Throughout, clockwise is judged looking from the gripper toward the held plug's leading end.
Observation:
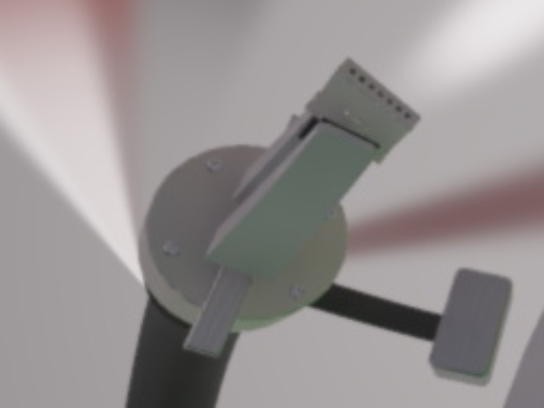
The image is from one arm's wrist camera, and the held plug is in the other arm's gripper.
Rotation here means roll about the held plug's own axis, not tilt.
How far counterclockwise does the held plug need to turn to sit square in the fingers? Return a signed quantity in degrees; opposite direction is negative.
-14
